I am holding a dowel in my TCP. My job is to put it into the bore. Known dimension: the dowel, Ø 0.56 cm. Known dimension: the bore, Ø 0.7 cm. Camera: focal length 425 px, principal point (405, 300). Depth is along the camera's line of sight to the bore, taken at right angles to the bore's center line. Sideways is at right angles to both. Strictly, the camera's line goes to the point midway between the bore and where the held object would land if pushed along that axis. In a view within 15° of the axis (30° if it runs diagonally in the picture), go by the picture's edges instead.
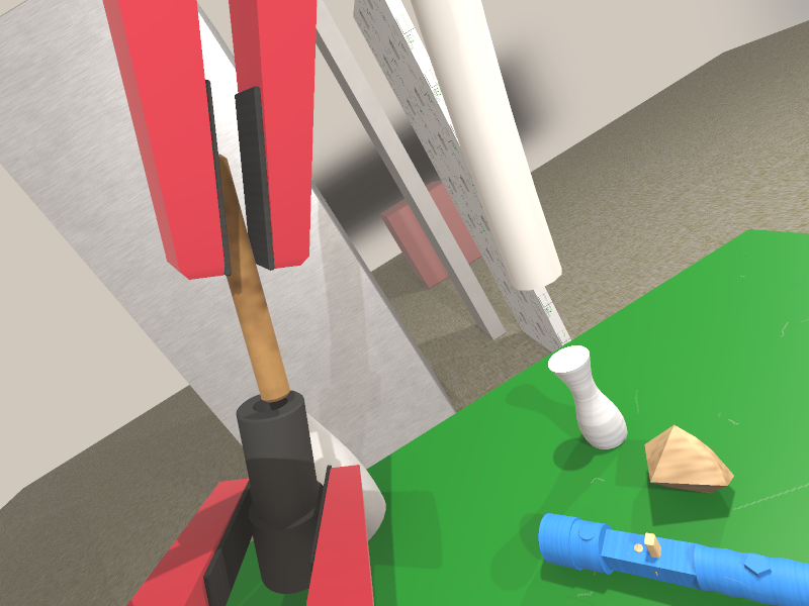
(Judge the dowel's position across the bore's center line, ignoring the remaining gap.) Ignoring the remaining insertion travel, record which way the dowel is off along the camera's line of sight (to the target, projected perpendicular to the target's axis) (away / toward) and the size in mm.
Toward, 3.9 mm

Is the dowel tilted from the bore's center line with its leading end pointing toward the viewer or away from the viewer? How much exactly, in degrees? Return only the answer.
toward, 5.7°

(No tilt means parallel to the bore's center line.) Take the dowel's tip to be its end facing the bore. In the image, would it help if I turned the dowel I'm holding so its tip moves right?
No

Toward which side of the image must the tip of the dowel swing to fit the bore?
Left

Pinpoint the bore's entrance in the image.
(270, 403)

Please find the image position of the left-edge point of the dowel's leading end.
(266, 400)

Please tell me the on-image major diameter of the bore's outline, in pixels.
36 px

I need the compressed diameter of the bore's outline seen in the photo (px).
14 px

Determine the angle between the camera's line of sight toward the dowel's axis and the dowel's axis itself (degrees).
71.8°

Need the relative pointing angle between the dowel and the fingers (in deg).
13.8°

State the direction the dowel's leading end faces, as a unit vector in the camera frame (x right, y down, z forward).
[0.20, 0.96, 0.18]

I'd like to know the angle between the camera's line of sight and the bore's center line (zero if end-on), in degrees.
65.5°

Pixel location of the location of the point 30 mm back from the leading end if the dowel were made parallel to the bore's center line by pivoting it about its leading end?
(250, 246)

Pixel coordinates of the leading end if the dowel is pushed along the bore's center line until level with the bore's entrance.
(279, 410)
